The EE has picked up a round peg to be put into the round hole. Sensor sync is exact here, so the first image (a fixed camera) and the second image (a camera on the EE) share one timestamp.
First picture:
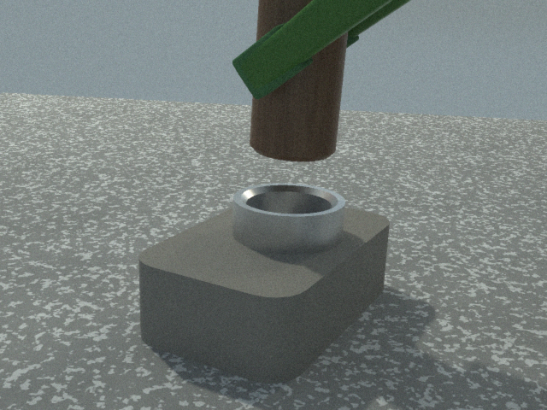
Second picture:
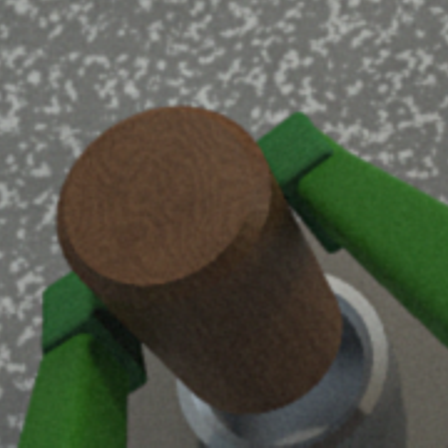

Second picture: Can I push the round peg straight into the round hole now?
Yes. It's lined up and straight, so slide it straight in.

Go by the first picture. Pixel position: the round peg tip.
[292, 152]

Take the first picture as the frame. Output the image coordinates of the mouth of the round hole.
[289, 198]

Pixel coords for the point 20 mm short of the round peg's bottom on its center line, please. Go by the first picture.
[296, 94]

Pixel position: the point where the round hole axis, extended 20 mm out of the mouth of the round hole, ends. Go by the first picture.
[291, 143]

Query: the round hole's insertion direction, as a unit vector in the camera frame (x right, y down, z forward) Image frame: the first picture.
[-0.04, 0.95, 0.30]

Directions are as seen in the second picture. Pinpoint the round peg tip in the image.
[258, 336]

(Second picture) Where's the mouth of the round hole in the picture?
[280, 365]

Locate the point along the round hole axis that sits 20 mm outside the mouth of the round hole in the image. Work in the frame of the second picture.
[252, 329]

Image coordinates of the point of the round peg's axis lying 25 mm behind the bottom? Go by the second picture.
[221, 286]

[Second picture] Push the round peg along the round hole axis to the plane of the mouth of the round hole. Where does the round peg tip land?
[280, 366]

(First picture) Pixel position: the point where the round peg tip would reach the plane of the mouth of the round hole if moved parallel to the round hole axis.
[289, 198]
